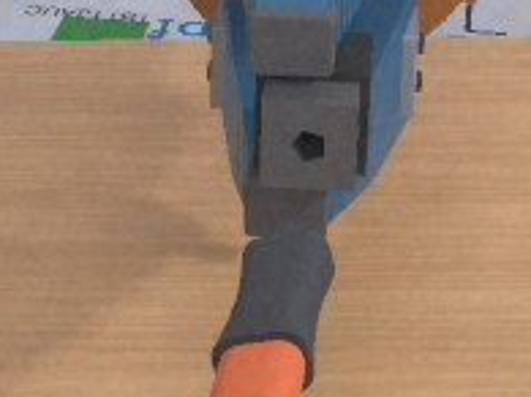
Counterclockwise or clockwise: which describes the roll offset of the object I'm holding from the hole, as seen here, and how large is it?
Counterclockwise, 15°.

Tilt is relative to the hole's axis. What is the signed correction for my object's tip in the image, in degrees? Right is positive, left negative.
-3°

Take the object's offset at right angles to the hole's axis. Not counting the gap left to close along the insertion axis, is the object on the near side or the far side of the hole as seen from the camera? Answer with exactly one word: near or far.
near

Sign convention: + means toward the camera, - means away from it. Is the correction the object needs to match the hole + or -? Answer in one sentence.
The correction is -.

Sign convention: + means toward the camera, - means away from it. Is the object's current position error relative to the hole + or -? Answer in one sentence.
The error is +.
